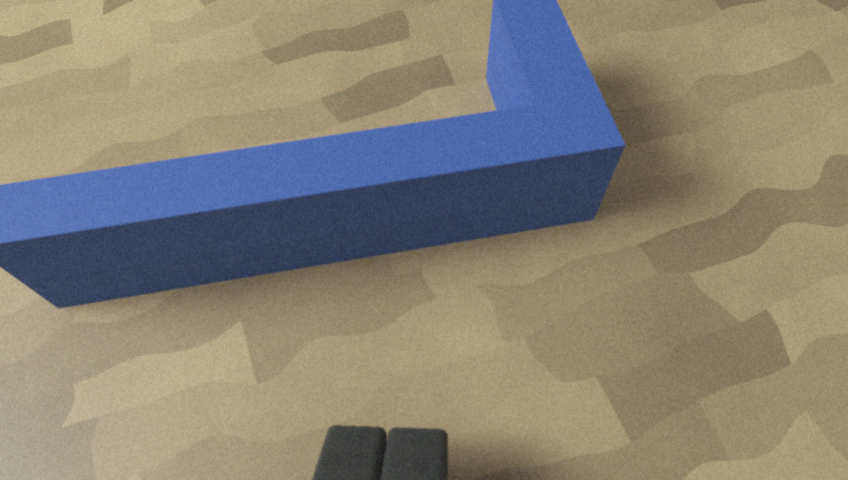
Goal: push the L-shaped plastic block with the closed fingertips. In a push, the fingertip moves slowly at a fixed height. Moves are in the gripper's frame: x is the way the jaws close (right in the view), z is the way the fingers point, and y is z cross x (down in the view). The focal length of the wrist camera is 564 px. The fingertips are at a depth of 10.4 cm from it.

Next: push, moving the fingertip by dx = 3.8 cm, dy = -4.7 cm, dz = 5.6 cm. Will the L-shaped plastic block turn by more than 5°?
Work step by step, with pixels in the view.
The push goes from (388, 470) to (560, 161).
In the view, it goes mostly up.
The center of mass is at (376, 174). Projected to the push's height, it's at (379, 191).
The push's line passes right of the center of mass.
Pushing up, right of the center of mass, turns it counterclockwise.
Answer: Yes.
